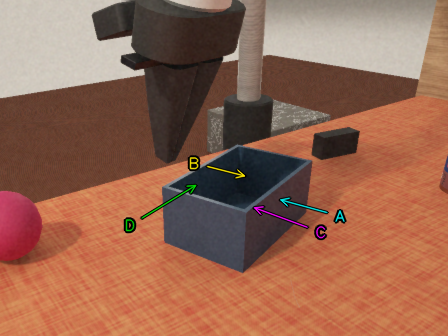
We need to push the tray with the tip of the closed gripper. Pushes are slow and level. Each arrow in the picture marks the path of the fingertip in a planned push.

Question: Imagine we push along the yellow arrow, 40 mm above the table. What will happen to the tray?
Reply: It slides, and turns clockwise by about 25° (seen from above).
